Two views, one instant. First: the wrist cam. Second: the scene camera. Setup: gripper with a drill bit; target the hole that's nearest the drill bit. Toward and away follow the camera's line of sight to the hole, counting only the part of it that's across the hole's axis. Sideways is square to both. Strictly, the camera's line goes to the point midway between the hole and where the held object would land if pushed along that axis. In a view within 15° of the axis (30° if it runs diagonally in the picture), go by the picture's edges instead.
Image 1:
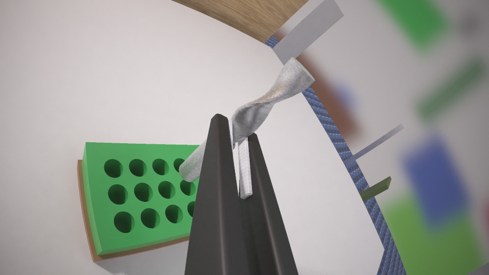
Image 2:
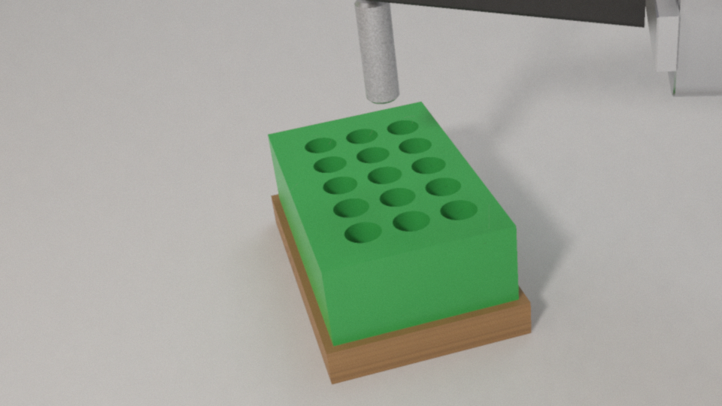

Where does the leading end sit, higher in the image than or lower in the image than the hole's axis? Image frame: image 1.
Lower
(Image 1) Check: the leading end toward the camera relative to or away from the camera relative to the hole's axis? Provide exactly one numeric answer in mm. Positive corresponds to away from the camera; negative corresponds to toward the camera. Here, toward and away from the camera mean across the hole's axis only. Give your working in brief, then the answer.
Image 1: leading end at [187, 173], hole at [167, 189]
Image 2: leading end at [383, 98], hole at [384, 175]
Let g be the gap along the axis, d the offset away from image 1's camera, and s the offset downward in image 1
s ≈ 1.1 mm
In image 1 it looks 15.4 mm out along the axis: 0.53 g + 0.85 d - 0.01 s = 15.4
In image 2 it looks 28.3 mm out along the axis: 0.87 g + 0.36 d + 0.34 s = 28.3
Solving: g = 33.1 mm, d = -2.5 mm
=> -2.5
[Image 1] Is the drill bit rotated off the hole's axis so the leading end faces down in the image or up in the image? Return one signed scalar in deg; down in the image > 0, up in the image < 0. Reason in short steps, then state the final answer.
Leading end at [187, 173]
50 mm back along its center line: [242, 123]
If it were straight, that would be at [242, 124]
The difference has a component of 0.6 px up in the image
At about 2.3 px/mm, that's 0.6 / 2.3 = 0.3 mm
Its rear end leans asin(0.3 / 50) = 0° that way
=> 0
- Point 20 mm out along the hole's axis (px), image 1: [179, 178]
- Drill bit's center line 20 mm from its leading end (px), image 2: [377, 47]
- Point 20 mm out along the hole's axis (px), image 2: [379, 129]
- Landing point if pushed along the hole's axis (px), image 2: [391, 176]
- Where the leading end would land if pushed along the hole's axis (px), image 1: [165, 193]
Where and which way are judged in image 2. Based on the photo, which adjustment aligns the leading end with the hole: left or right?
Left
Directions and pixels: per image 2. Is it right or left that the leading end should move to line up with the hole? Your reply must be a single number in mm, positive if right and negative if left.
-2.8
